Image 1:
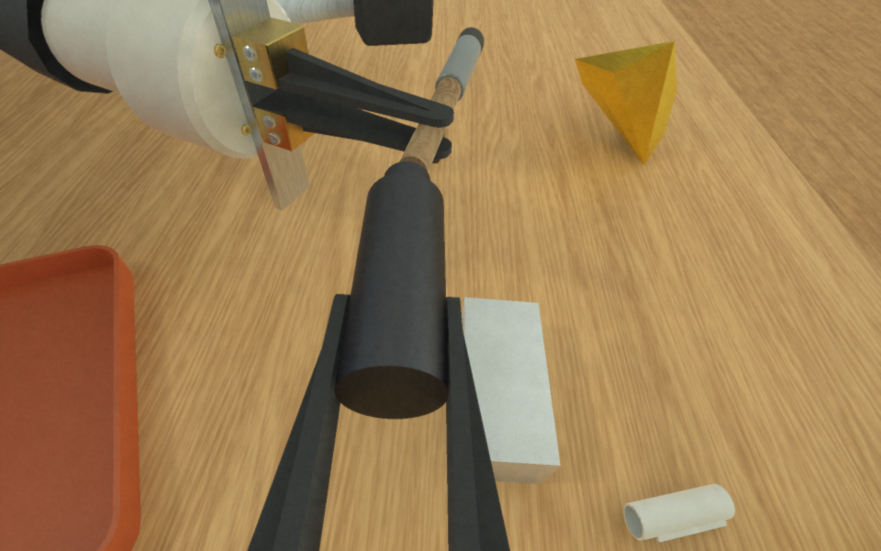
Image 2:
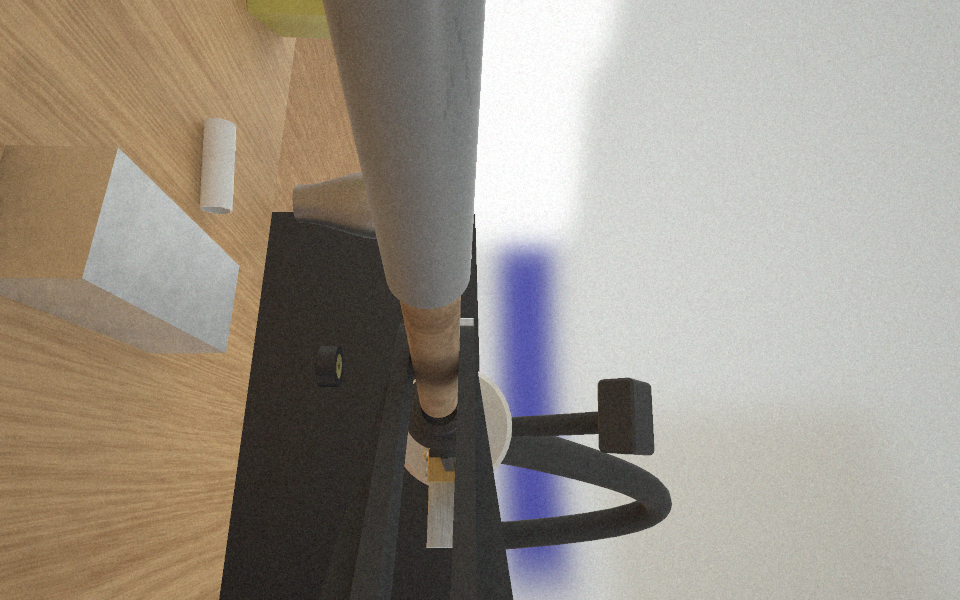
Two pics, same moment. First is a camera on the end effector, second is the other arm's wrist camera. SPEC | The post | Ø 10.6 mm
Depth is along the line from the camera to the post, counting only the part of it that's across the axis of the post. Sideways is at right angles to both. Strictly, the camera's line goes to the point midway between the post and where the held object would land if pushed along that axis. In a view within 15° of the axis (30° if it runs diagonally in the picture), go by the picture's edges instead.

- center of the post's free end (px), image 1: (412, 169)
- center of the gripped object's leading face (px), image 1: (407, 181)
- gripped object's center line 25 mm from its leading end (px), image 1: (403, 230)
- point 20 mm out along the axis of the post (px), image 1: (396, 205)
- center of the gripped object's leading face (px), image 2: (439, 406)
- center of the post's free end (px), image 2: (438, 398)
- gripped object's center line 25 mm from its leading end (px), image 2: (443, 412)
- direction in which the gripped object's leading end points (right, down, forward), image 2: [0.03, -0.29, -0.96]
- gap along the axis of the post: 7 mm
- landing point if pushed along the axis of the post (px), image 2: (438, 399)
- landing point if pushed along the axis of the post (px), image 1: (412, 169)

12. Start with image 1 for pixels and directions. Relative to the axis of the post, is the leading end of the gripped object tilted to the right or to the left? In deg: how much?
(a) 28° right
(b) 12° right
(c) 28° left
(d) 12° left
d

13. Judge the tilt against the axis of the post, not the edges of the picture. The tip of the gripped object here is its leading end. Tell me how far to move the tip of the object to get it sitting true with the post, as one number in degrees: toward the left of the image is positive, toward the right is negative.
-12°

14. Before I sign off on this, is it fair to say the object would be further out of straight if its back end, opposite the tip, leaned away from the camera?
No

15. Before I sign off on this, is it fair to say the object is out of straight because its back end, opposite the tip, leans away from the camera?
No

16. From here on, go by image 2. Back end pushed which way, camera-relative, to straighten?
Toward the camera.

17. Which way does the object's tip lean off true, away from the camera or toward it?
Toward
